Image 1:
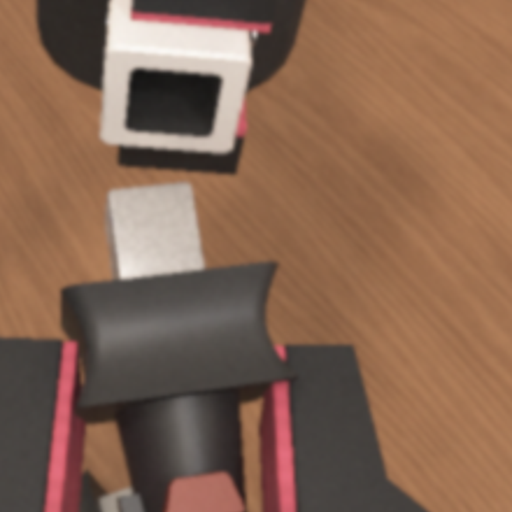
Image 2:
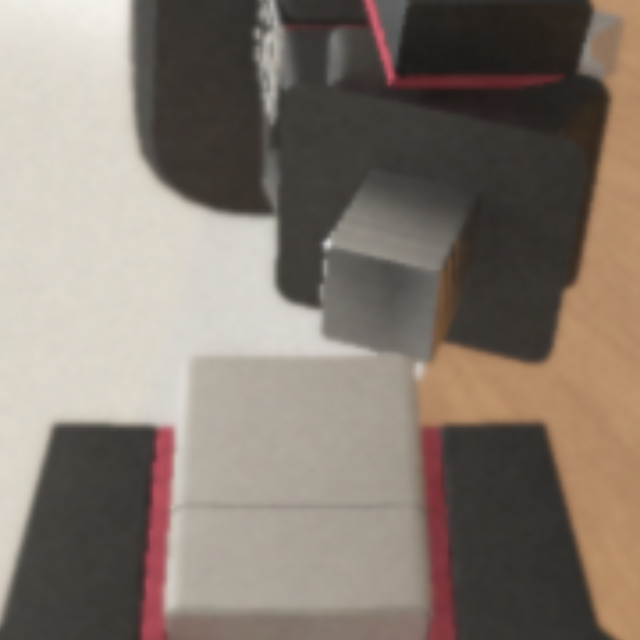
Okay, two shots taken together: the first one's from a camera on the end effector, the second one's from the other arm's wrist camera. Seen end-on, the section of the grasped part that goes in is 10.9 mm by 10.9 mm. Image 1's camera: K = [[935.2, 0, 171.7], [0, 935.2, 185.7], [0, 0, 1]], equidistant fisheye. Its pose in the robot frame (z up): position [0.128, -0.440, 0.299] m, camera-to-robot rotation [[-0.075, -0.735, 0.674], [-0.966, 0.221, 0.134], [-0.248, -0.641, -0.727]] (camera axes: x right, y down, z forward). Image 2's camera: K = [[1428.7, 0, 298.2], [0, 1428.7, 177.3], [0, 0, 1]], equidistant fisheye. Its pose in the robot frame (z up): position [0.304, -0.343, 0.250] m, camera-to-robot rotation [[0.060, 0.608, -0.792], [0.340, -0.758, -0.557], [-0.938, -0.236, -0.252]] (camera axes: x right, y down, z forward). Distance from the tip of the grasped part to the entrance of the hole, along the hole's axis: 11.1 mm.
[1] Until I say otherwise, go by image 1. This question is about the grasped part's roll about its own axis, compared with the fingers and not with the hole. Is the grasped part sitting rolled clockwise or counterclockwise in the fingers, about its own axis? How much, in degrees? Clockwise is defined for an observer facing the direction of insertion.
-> Clockwise, 6 degrees
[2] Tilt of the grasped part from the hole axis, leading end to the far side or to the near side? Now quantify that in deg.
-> Near side, 21 degrees
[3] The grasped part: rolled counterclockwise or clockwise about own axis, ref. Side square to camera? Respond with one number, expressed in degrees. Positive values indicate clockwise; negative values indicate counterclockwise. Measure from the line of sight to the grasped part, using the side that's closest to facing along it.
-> 7
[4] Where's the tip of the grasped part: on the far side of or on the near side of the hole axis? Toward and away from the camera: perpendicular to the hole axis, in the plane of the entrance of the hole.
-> Far side
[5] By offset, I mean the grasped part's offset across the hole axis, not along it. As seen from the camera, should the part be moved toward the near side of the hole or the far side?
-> near
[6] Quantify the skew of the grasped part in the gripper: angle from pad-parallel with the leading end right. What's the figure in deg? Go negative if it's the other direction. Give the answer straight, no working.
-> -10
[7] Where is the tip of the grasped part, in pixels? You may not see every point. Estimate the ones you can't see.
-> (146, 198)
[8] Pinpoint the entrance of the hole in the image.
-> (172, 103)
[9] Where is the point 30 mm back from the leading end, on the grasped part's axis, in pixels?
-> (179, 423)
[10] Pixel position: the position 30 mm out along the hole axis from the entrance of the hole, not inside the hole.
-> (168, 290)
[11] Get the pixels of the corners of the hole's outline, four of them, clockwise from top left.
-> (129, 66), (224, 74), (211, 138), (123, 131)
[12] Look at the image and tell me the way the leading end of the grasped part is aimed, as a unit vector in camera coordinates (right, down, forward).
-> [-0.15, -0.94, 0.31]
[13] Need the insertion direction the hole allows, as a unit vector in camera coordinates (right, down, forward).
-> [0.02, -0.77, 0.64]
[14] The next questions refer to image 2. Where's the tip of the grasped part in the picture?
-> (378, 306)
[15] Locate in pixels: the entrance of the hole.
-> (298, 423)
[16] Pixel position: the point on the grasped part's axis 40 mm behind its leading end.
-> (484, 109)
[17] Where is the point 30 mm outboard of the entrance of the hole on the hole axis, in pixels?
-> (298, 183)
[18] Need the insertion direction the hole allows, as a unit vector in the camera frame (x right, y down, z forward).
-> [0.00, 0.67, -0.74]
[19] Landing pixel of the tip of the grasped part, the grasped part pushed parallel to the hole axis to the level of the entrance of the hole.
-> (383, 404)
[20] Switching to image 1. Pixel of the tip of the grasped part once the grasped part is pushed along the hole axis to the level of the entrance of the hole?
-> (148, 137)
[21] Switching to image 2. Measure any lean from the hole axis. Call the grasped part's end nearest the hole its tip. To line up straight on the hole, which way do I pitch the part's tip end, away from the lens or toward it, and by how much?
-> Away from the lens, 13°
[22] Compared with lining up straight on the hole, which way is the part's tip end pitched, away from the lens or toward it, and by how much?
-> Toward the lens, 13°
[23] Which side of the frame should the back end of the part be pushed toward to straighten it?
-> Left
